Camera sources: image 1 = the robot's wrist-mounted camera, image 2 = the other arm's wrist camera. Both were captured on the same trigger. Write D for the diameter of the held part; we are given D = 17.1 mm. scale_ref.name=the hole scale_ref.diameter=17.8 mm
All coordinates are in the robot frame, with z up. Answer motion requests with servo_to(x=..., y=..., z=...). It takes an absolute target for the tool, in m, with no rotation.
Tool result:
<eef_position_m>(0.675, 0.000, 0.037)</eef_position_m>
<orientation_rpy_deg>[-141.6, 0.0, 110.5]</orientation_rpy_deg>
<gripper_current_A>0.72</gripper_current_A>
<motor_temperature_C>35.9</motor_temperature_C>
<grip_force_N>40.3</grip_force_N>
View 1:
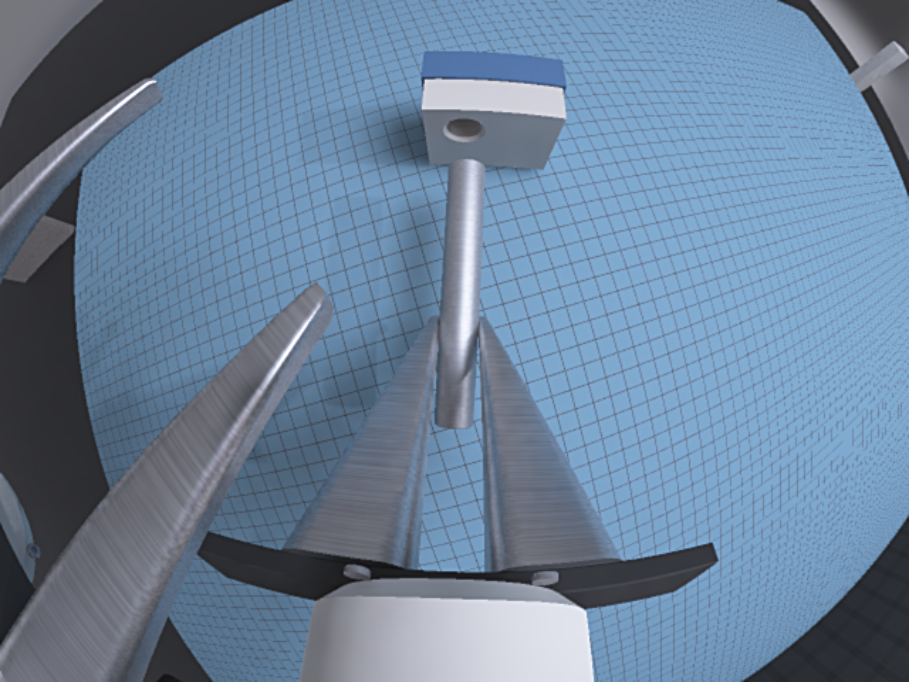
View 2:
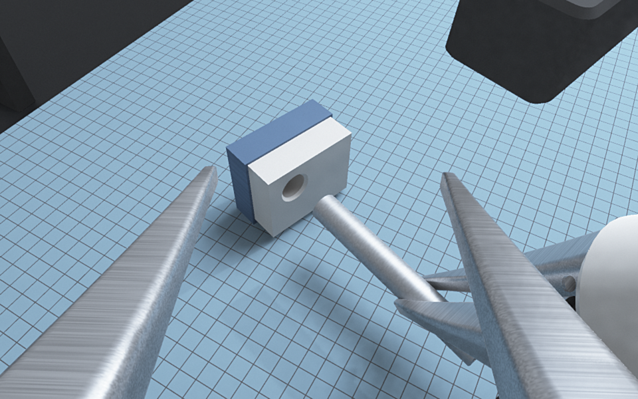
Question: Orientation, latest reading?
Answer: [-141.6, 0.0, 110.5]
